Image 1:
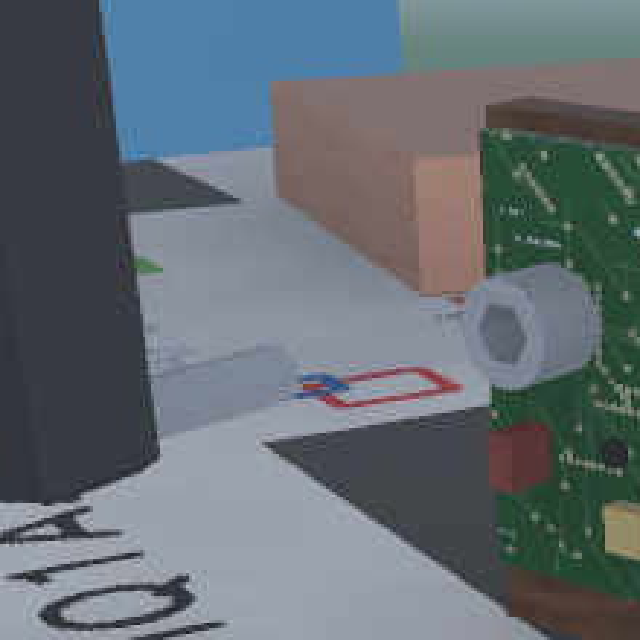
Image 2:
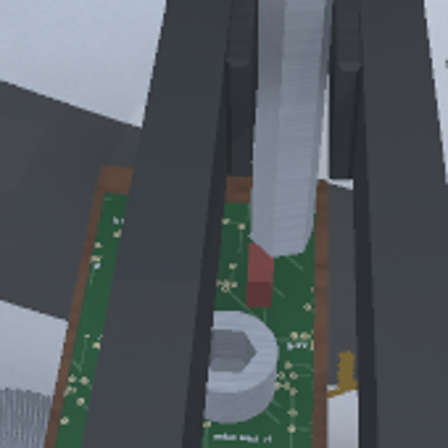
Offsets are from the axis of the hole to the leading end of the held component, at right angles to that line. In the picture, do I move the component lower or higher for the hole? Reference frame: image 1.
Move it lower in the picture.

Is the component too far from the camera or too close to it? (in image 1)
Too far from the camera, by 6 mm.

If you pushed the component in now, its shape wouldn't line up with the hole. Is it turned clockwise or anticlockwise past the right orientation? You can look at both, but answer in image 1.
It's turned anticlockwise past it.

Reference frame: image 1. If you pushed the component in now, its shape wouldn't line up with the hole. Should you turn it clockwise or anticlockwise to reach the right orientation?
Turn it clockwise.
